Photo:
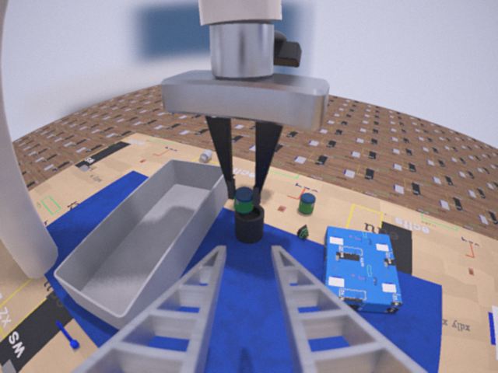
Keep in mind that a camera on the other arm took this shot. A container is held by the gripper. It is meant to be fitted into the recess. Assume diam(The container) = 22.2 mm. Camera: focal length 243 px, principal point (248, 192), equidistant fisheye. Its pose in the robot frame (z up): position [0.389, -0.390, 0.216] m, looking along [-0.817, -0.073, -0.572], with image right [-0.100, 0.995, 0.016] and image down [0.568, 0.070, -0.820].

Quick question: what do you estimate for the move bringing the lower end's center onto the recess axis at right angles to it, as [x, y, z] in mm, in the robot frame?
[-0.2, 7.2, 0.0]
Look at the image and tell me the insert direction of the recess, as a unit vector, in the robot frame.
[0.00, 0.00, -1.00]
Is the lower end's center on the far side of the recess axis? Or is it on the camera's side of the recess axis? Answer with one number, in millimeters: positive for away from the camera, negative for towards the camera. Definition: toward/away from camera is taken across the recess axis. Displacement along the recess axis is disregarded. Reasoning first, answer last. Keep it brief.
Lower end at (243, 208), recess at (249, 211)
Gap along the axis ≈ 3.9 mm
Pushed straight in, it lands at (243, 210)
Its miss has a component of 0.3 px away from the camera
Scale that way ≈ 0.54 px/mm
Offset = 0.3 / 0.54 = 0.6 mm
Answer: 0.6
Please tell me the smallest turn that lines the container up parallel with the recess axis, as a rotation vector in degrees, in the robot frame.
[4, -7, 0]
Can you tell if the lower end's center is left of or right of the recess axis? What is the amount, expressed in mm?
left, 7.2 mm
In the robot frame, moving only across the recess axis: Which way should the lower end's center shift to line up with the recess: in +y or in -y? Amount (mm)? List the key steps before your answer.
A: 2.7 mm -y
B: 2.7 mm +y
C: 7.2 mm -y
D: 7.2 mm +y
Move right ≈ 7.2 mm, along [-0.10, 1.00, 0.00]
Move away from the camera ≈ -0.5 mm, along [-1.00, -0.10, 0.00]
y: 7.2 × 1.0 + -0.5 × -0.1 = 7.2 mm
Answer: D
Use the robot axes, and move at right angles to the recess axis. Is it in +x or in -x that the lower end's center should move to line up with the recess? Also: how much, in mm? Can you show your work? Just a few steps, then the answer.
Move right ≈ 7.2 mm, along [-0.10, 1.00, 0.00]
Move away from the camera ≈ -0.5 mm, along [-1.00, -0.10, 0.00]
x: 7.2 × -0.1 + -0.5 × -1.0 = -0.2 mm
Answer: -x, 0.2 mm
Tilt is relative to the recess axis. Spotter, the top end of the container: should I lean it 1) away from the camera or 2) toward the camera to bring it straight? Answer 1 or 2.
1
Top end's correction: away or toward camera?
away
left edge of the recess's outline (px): (238, 210)
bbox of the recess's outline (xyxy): [238, 204, 260, 218]
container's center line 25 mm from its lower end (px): (244, 192)
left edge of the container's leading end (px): (235, 207)
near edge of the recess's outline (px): (249, 218)
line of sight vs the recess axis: 51 deg
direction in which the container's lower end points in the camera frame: [-0.07, 0.74, 0.67]
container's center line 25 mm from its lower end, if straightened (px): (243, 190)
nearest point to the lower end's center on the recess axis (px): (249, 208)
